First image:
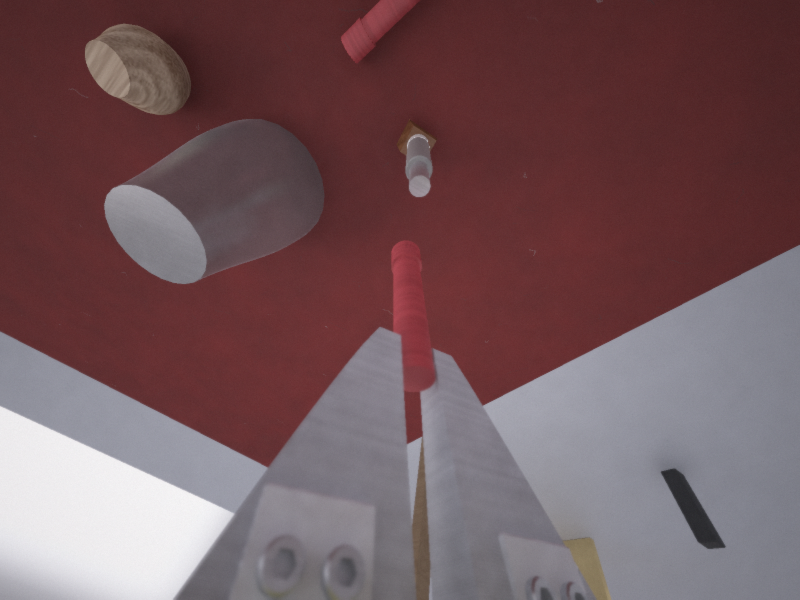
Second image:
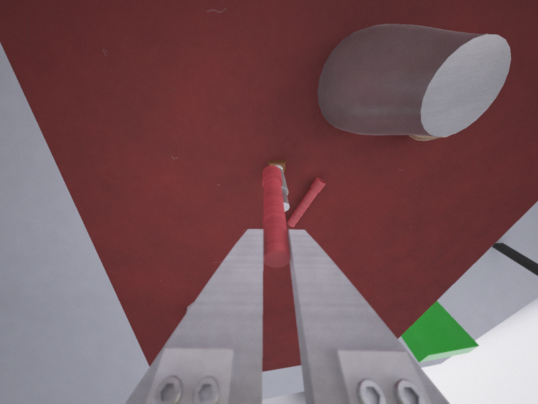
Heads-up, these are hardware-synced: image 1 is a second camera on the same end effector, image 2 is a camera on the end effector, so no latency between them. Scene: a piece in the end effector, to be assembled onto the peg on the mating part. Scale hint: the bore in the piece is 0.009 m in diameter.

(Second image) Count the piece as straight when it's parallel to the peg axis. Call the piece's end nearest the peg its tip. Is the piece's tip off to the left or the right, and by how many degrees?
The right, 2°
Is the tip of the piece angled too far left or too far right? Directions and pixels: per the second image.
Too far right
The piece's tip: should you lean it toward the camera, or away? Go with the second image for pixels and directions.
away
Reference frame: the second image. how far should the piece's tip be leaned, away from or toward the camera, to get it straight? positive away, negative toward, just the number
+4°
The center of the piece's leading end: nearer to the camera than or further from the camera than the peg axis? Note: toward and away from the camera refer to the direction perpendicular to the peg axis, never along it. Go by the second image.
Nearer
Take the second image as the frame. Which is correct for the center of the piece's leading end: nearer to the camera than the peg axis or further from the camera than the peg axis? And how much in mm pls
30.9 mm nearer
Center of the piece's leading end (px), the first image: (405, 253)
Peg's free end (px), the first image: (419, 186)
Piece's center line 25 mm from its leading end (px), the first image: (407, 282)
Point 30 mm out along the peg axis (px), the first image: (420, 217)
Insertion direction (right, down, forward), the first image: [0.07, -0.63, 0.77]
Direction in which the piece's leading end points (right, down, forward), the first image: [0.01, -0.59, 0.80]
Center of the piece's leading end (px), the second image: (271, 173)
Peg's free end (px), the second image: (284, 207)
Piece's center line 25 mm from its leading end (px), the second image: (272, 193)
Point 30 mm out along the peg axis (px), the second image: (289, 232)
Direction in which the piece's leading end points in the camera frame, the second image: [0.01, -0.59, 0.80]
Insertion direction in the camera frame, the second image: [-0.01, -0.54, 0.84]
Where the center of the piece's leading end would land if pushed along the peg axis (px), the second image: (271, 173)
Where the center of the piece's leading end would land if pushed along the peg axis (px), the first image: (405, 252)
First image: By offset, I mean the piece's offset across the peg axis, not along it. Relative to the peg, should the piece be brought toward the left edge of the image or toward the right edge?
It should be brought toward the right edge.
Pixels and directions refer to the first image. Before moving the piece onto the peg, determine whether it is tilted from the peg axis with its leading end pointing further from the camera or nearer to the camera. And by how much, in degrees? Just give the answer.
3° further
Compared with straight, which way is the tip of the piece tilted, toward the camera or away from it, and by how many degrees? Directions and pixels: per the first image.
Away from the camera, 3°
